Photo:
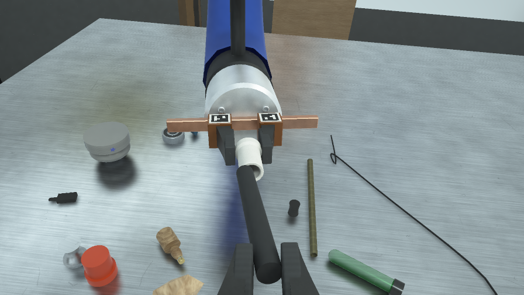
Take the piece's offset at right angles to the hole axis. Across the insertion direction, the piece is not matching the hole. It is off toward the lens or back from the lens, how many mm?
Toward the lens, 1.2 mm.
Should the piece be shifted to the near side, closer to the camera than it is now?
No
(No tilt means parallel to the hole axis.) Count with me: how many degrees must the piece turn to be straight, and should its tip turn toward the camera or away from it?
7 degrees, toward the camera.
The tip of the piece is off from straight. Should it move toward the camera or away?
toward
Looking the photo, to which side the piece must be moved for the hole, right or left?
Right
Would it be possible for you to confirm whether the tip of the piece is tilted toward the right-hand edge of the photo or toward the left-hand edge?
It is tilted toward the left-hand edge.
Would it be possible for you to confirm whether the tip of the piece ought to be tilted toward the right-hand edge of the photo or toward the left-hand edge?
It ought to be tilted toward the right-hand edge.
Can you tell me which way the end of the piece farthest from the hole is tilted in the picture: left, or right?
Right
